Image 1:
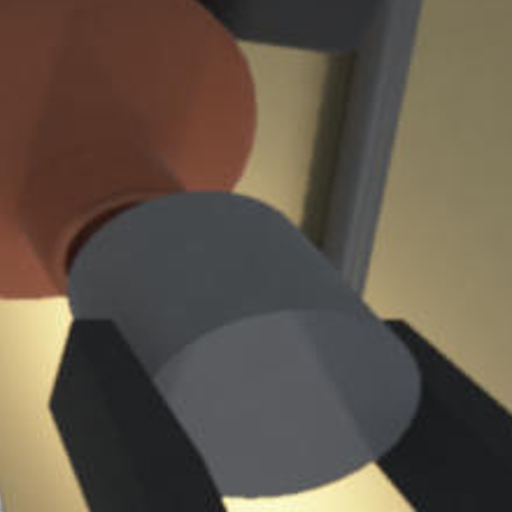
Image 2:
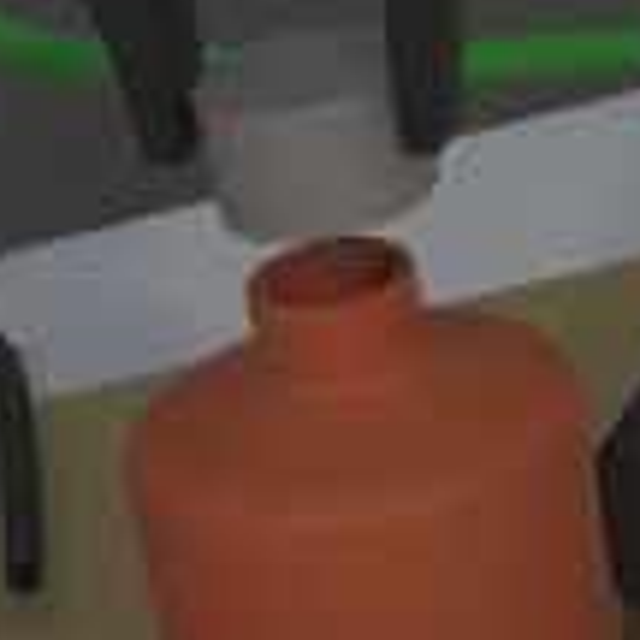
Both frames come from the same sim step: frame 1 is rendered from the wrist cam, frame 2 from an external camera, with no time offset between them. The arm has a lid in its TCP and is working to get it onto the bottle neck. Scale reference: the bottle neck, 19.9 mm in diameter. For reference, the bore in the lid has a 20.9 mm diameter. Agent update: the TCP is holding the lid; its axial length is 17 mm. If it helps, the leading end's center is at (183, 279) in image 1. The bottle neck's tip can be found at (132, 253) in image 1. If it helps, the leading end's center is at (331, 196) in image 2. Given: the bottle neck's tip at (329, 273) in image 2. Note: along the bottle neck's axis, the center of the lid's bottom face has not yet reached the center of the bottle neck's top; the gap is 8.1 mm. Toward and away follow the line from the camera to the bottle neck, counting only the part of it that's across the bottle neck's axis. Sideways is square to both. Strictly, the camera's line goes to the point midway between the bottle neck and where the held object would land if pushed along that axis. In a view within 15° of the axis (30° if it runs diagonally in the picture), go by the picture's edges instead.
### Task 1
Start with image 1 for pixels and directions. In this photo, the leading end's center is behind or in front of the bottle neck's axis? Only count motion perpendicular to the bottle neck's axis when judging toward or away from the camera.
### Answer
in front
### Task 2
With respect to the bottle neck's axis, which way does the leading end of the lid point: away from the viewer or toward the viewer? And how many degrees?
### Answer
away, 2°
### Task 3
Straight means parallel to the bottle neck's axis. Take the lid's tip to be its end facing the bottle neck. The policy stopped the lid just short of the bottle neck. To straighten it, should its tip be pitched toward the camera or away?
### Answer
Its tip should be pitched toward the camera.
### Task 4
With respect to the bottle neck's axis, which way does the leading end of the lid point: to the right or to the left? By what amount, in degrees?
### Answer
right, 2°
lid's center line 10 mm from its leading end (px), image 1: (236, 353)
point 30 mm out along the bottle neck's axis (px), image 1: (308, 490)
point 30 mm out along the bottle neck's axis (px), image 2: (288, 40)
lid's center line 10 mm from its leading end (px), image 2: (313, 120)
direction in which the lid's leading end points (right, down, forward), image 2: [0.12, 0.91, 0.39]
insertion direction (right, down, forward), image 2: [0.06, 0.91, 0.40]
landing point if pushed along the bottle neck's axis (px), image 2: (342, 257)
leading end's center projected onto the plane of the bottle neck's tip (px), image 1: (143, 228)
